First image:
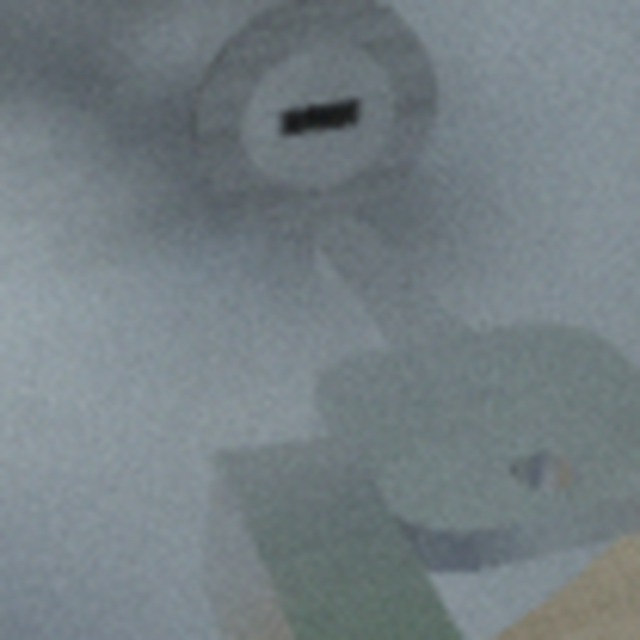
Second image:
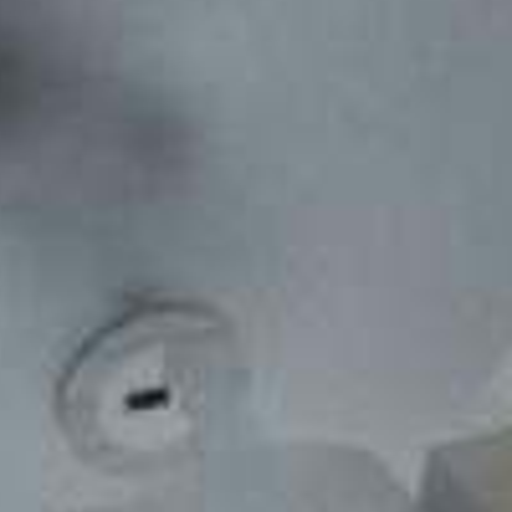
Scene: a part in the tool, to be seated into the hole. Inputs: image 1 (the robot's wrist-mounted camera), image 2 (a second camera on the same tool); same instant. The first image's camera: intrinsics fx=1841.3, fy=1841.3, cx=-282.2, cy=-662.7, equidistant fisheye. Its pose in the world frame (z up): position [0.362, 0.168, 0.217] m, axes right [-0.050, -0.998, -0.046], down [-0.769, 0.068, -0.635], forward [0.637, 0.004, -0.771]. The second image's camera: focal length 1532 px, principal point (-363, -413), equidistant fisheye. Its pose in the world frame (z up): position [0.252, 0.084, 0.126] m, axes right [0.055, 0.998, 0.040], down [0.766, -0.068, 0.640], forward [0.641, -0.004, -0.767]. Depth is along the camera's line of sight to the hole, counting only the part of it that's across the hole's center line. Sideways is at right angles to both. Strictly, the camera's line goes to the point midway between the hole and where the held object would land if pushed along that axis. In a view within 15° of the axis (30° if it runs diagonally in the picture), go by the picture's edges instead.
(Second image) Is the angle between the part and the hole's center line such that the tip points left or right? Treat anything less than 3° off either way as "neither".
neither
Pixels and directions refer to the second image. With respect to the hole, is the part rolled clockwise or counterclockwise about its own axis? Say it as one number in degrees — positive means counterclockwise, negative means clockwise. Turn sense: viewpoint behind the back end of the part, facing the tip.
-2.1
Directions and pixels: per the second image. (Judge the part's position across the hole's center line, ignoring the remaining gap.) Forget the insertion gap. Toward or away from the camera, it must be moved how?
Away from the camera
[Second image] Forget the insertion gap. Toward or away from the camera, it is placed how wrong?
Too much toward the camera
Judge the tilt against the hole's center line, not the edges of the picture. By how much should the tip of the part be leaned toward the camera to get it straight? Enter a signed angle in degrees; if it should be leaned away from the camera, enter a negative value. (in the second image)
1.9°
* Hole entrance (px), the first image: (319, 117)
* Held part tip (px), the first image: (338, 229)
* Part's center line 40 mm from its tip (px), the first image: (564, 521)
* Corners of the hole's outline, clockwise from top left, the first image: (279, 110), (358, 98), (358, 125), (278, 137)
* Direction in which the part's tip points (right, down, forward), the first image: [-0.03, 0.00, 1.00]
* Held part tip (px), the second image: (173, 356)
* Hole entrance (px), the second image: (157, 397)
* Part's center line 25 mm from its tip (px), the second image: (261, 501)
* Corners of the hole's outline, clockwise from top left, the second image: (125, 393), (189, 382), (187, 401), (124, 413)
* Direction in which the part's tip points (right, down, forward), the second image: [0.04, -0.01, 1.00]
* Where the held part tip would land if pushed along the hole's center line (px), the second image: (158, 332)
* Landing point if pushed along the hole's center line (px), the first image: (320, 203)
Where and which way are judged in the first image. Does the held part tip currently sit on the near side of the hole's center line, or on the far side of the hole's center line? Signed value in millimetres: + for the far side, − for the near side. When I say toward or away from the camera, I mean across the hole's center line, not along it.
6.5
